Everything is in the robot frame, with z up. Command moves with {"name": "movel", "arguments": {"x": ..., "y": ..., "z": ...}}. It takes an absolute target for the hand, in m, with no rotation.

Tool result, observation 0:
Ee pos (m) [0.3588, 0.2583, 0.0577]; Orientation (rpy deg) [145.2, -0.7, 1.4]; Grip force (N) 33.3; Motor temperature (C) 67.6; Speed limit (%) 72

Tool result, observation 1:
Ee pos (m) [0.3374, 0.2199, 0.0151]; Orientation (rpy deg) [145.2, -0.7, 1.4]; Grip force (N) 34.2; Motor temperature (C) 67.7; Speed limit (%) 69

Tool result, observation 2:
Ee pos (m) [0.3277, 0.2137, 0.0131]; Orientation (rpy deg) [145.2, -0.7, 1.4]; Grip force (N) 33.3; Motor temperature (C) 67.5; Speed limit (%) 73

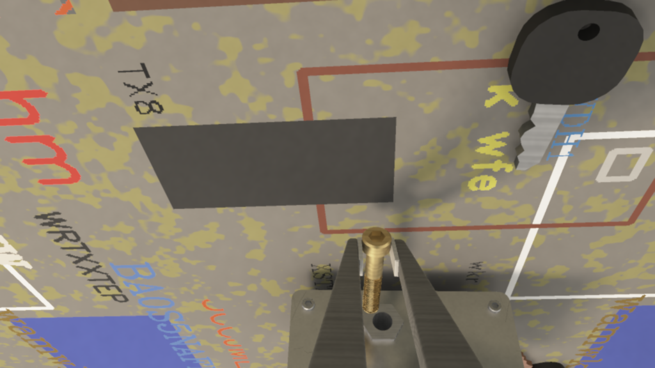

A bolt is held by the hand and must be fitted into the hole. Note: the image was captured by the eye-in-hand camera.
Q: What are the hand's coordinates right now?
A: [0.3277, 0.2137, 0.0131]
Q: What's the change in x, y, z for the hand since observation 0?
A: [-0.0311, -0.0446, -0.0446]
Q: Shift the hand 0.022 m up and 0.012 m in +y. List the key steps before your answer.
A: Now at [0.3277, 0.2137, 0.0131]
Move by [0.0000, 0.0120, 0.0220]
x: 0.3277 + 0.0000 = 0.3277
y: 0.2137 + 0.0120 = 0.2257
z: 0.0131 + 0.0220 = 0.0351
=> {"name": "movel", "arguments": {"x": 0.3277, "y": 0.2257, "z": 0.0351}}
